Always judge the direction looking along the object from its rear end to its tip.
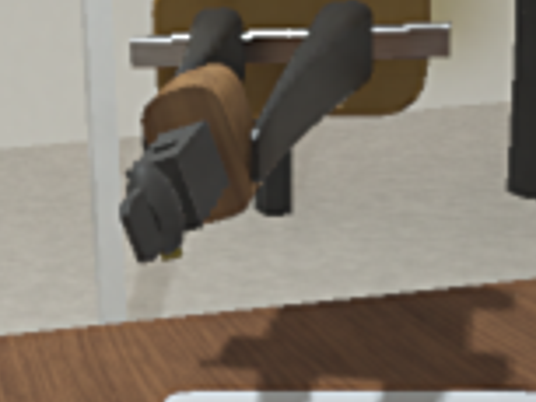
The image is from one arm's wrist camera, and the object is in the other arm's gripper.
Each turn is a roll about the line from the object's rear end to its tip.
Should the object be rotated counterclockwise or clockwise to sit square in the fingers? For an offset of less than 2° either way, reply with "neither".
Counterclockwise
